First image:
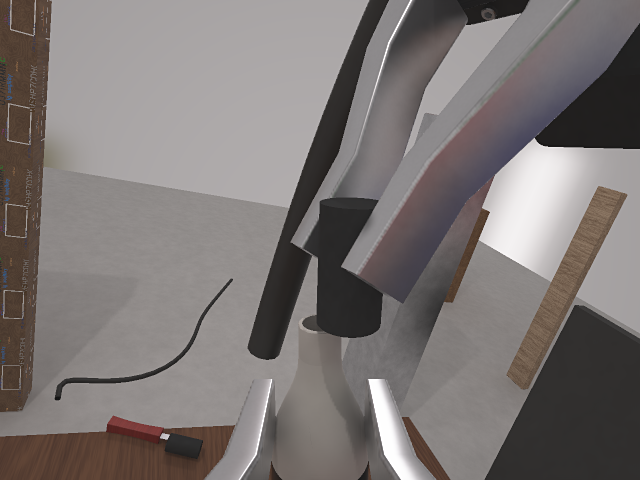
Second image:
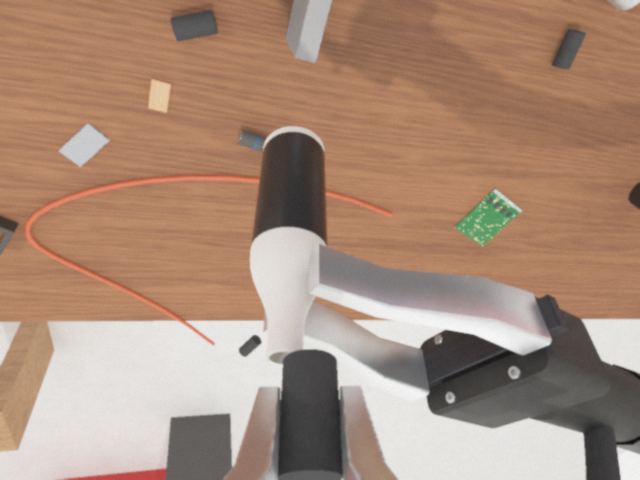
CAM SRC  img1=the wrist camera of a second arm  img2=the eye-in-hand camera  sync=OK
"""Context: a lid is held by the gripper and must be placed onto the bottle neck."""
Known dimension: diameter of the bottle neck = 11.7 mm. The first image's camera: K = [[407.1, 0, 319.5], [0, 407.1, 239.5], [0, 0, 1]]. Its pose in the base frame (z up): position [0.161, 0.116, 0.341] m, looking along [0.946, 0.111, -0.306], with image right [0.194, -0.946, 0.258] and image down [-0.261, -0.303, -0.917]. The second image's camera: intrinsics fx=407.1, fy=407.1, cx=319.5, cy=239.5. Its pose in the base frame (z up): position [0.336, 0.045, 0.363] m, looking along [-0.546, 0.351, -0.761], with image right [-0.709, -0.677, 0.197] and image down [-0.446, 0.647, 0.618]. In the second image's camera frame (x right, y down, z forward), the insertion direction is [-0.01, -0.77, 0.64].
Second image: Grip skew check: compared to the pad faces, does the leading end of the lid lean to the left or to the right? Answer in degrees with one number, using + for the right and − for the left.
0
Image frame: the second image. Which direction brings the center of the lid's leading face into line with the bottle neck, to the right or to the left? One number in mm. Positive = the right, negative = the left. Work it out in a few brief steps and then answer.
Leading end at (309, 361), bottle neck at (284, 358)
Gap along the axis ≈ 2.4 mm
Pushed straight on, it lands at (309, 353)
Its miss has a component of 25.3 px to the right
Scale that way ≈ 3.24 px/mm
Offset = 25.3 / 3.24 = 7.8 mm
So: -7.8
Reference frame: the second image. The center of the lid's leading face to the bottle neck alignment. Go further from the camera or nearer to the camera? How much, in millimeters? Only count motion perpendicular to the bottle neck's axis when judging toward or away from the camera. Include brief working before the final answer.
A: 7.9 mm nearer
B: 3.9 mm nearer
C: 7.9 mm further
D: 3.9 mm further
The second image: leading end at (309, 361), bottle neck at (284, 358)
The first image: leading end at (348, 322), bottle neck at (319, 322)
Let g be the gap along the axis, d the offset away from the second image's camera, and s the offset to the right in the second image
s ≈ 7.8 mm
In the second image it looks 0.6 mm out along the axis: 0.92 g + 0.4 d - 0.01 s = 0.6
In the first image it looks 7.3 mm across the axis (right is positive): -0.86 d + 0.51 s = 7.3
Solving: g = 2.4 mm, d = -3.9 mm
So: D
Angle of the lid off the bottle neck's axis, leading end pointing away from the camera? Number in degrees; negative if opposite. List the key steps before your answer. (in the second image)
Leading end at (309, 361)
30 mm back along its center line: (310, 473)
If it were straight, that would be at (309, 473)
The difference has a component of 0.7 px nearer to the camera
At about 0.81 px/mm, that's 0.7 / 0.81 = 0.9 mm
Its rear end leans asin(0.9 / 30) = 2° that way, so its leading end points further from the camera
So: 2
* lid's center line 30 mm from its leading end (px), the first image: (354, 207)
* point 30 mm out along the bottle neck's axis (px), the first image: (319, 213)
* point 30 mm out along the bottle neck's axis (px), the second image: (279, 466)
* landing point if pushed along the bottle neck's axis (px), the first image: (348, 331)
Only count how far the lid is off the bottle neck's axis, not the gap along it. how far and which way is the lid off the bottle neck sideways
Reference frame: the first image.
7.4 mm right
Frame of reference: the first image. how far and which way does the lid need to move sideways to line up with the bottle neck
7.4 mm left
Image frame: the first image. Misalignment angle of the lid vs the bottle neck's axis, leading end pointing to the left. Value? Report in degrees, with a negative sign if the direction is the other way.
2
